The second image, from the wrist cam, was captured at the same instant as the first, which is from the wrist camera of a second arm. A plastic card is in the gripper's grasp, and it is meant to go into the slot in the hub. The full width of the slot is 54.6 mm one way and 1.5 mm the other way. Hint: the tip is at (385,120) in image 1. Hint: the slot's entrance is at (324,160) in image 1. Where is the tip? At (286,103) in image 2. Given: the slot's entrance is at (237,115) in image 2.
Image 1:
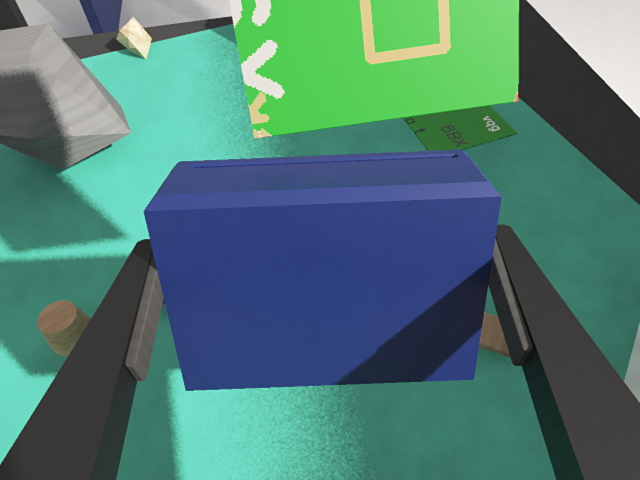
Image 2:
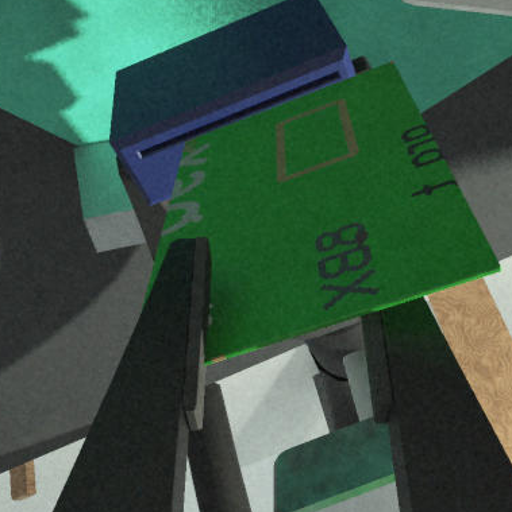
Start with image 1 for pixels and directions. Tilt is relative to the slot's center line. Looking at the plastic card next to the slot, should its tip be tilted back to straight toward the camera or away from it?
Its tip should be tilted back away from the camera.

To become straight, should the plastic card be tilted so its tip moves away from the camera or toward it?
It should be tilted so its tip moves away from the camera.

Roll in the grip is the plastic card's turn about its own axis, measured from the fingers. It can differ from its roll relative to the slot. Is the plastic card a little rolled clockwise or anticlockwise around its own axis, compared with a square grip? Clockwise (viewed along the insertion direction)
anticlockwise

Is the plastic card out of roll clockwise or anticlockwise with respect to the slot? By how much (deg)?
anticlockwise, 1°

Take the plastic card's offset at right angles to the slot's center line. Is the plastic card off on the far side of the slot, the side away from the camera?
Yes

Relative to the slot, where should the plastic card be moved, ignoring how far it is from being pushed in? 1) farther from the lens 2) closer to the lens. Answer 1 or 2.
2

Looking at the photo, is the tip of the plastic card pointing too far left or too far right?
It's pointing too far right.

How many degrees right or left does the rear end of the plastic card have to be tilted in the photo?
6° right.

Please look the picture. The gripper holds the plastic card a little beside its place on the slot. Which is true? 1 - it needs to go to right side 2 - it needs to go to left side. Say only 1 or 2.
2

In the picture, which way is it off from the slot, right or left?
right

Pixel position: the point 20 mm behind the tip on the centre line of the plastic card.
(375,13)

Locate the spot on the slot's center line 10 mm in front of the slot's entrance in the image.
(322,112)

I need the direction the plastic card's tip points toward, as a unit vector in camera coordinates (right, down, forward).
[0.13, 0.93, 0.35]

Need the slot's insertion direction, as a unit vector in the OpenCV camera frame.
[0.04, 0.87, 0.48]

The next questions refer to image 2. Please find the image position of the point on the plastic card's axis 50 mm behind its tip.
(293,203)

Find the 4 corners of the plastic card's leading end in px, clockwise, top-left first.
(190,139), (387,62), (388,66), (192,142)

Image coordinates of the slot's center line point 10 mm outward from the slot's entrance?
(242,134)

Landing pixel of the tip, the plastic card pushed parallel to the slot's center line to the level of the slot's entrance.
(282,90)

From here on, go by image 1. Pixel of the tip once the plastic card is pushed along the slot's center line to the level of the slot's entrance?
(384,155)
